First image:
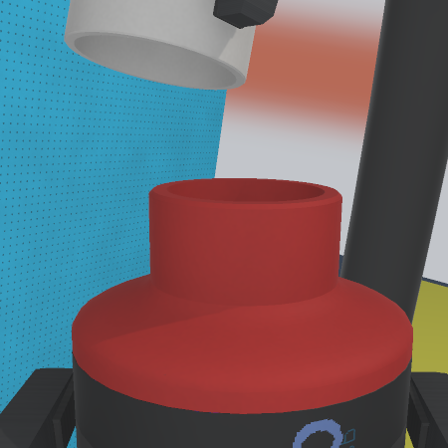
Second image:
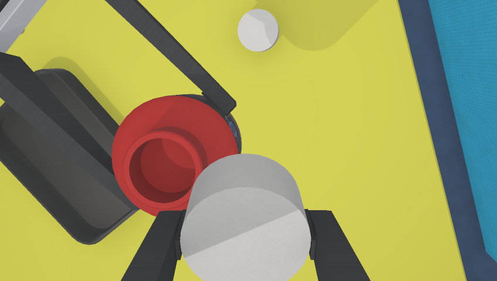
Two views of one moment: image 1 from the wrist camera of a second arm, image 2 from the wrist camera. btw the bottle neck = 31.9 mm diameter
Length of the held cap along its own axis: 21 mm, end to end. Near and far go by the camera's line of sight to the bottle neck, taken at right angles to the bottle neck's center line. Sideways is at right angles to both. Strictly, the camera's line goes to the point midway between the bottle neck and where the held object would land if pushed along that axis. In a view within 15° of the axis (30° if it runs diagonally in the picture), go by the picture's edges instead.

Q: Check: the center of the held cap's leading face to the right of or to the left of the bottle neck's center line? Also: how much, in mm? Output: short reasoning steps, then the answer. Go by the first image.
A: Leading end at [157, 64], bottle neck at [246, 189]
Gap along the axis ≈ 21.2 mm
Pushed straight on, it lands at [158, 169]
Its miss has a component of 86.0 px to the left
Scale that way ≈ 5.34 px/mm
Offset = 86.0 / 5.34 = 16.1 mm
Answer: 16.1 mm left
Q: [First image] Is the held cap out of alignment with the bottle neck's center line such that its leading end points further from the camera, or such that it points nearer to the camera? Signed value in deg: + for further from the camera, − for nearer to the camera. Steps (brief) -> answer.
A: If it were straight, the held cap would be seen about 93° from end-on
It's seen about 103° from end-on
Its back end leans 103 - 93 = 10° further from the camera, so its leading end points nearer to the camera
Answer: -10
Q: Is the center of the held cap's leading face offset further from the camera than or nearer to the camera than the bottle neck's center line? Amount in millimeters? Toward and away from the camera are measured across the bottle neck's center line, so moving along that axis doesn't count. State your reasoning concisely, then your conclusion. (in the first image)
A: The first image: leading end at [157, 64], bottle neck at [246, 189]
The second image: leading end at [245, 202], bottle neck at [162, 171]
Let g be the gap along the axis, d the offset away from the first image's camera, and s the offset to the right in the first image
s ≈ -16.1 mm
In the first image it looks 24.8 mm out along the axis: 0.99 g + 0.14 d + 0.01 s = 24.8
In the second image it looks 26.3 mm across the axis (down is positive): 0.98 d + 0.17 s = 26.3
Solving: g = 21.0 mm, d = 29.6 mm
Answer: 29.6 mm further
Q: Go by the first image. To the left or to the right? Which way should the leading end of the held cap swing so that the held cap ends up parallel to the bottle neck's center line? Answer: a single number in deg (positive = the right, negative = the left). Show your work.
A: Leading end at [157, 64]
10 mm back along its center line: [165, 15]
If it were straight, that would be at [156, 11]
The difference has a component of 9.1 px to the right
At about 5.05 px/mm, that's 9.1 / 5.05 = 1.8 mm
Its back end leans asin(1.8 / 10) = 10° that way, so its leading end points to the left
Answer: 10
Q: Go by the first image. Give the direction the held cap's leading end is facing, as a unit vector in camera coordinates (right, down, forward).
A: [-0.18, 0.98, 0.03]
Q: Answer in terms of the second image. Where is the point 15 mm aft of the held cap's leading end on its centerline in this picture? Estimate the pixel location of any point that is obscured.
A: [245, 230]
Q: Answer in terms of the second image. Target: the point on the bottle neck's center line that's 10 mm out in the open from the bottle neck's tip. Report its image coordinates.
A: [155, 177]
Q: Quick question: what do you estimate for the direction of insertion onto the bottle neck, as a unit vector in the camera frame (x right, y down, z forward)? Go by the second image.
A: [0.02, -0.15, 0.99]
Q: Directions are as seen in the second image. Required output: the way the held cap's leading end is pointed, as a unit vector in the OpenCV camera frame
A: [-0.01, -0.40, 0.92]
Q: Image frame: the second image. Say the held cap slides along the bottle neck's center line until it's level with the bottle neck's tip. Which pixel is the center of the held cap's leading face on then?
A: [246, 185]
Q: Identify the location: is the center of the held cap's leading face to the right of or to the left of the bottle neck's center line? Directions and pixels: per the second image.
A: Right
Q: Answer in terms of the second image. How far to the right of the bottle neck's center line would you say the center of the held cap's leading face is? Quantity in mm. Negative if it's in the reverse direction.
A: 31.7
